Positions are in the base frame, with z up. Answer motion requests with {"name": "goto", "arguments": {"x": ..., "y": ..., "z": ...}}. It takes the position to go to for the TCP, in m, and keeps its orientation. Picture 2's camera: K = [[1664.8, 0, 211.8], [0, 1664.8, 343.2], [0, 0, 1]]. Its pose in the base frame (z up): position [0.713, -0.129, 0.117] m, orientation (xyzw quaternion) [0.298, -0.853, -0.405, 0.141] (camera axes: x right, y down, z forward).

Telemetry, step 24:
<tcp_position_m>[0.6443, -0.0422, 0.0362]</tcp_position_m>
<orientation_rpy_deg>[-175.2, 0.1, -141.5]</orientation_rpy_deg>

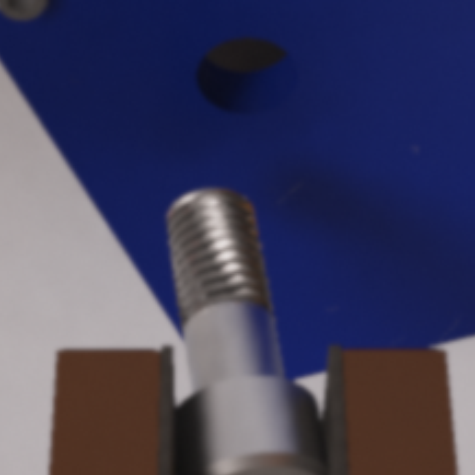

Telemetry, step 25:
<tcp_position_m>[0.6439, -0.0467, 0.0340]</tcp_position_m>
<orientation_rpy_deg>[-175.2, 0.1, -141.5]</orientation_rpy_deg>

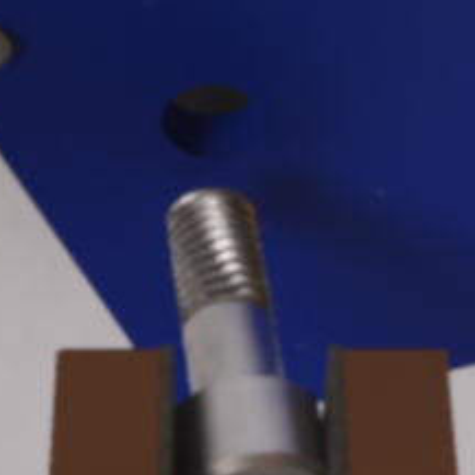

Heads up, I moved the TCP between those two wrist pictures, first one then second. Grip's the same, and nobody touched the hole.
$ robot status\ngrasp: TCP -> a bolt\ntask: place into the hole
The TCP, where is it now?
[0.6439, -0.0467, 0.0340]

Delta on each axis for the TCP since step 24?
[-0.0004, -0.0045, -0.0022]

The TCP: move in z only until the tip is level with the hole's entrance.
{"name": "goto", "arguments": {"x": 0.6439, "y": -0.0467, "z": 0.0278}}
